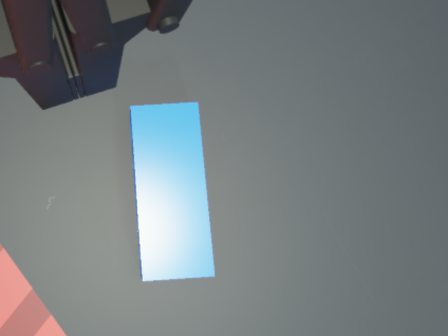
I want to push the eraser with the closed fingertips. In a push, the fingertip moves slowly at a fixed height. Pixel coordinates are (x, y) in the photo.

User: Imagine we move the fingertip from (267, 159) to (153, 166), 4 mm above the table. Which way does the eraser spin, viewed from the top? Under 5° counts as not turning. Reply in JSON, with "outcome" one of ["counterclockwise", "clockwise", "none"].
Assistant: {"outcome": "counterclockwise"}
